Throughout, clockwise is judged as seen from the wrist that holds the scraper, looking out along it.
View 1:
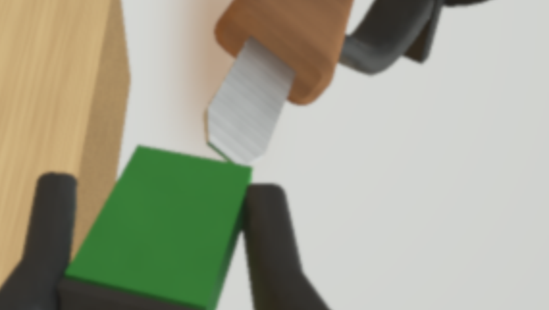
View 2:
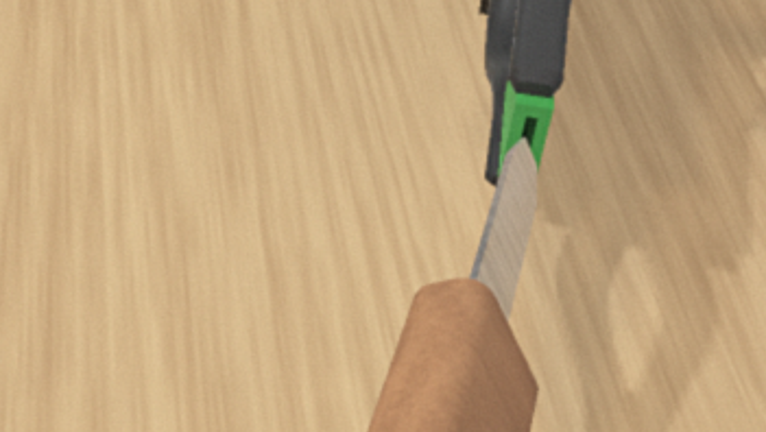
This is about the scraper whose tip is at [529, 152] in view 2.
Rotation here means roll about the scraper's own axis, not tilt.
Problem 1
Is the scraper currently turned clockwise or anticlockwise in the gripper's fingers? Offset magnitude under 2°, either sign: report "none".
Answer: Anticlockwise
